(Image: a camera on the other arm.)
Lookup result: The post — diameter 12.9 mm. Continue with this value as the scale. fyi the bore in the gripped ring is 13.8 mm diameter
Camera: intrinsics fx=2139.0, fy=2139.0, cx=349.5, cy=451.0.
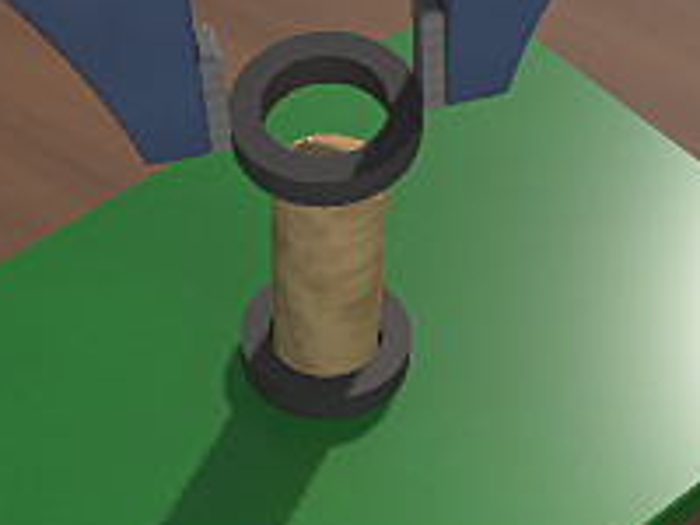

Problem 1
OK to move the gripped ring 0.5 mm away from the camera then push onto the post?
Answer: No. Tilt the gripped ring's upper end 3.8° right and 6.4° away from the camera, pivoting on its lower end. Then make that move, and guide it straight on.
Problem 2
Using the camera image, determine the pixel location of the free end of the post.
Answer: [330, 163]
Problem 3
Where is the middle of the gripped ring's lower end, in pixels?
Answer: [326, 132]
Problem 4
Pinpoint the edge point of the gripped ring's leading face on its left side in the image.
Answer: [231, 133]
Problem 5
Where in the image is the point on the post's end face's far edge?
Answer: [331, 134]
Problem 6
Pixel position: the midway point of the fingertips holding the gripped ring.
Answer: [324, 116]
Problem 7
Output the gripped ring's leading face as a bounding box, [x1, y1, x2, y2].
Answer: [230, 59, 422, 209]
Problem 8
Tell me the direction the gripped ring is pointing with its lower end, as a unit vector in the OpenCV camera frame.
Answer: [0.04, 0.51, 0.86]
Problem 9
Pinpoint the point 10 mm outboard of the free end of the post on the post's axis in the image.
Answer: [332, 96]
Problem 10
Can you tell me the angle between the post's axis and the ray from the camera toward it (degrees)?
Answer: 44.9°
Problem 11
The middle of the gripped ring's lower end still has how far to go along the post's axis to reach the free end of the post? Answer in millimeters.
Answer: 5.3 mm
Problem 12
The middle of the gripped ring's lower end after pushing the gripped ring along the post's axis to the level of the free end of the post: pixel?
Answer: [325, 167]
